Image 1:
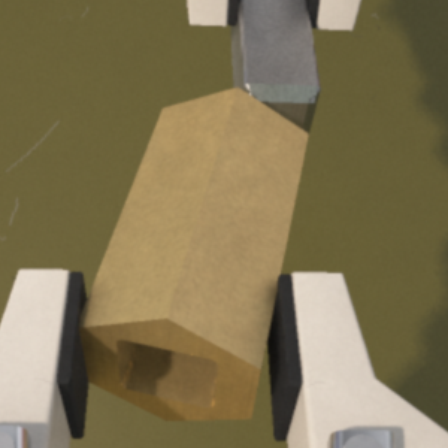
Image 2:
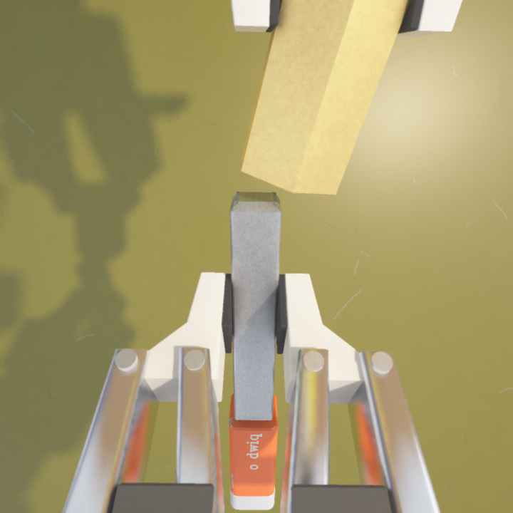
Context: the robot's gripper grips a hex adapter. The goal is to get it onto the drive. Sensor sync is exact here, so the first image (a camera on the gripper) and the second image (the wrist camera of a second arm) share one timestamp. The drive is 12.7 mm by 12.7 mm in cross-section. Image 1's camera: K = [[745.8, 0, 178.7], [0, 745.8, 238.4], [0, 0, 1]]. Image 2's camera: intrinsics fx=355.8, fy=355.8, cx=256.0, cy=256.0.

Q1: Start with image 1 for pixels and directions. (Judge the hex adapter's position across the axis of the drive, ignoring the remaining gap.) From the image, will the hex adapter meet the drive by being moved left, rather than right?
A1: No

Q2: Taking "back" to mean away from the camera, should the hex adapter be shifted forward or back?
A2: forward

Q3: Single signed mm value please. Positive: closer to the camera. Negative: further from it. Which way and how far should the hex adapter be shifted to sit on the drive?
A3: 1

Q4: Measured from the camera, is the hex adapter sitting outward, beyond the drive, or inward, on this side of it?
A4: Outward

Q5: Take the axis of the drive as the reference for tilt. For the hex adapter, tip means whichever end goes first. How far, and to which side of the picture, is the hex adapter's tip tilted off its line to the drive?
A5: 13° to the right

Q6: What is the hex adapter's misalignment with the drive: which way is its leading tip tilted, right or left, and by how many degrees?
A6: Right, 13 degrees

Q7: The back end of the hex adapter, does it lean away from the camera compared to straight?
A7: No

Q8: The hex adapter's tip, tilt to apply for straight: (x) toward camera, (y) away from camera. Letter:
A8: x

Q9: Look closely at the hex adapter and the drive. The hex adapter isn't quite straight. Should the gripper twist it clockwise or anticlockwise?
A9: clockwise
